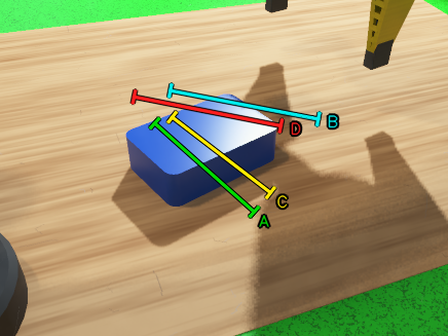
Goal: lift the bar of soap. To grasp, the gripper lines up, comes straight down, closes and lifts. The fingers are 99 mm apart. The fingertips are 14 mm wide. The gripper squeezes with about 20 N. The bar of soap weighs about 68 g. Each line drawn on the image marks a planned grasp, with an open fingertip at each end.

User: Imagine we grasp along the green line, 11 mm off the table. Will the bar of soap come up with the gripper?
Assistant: Yes.
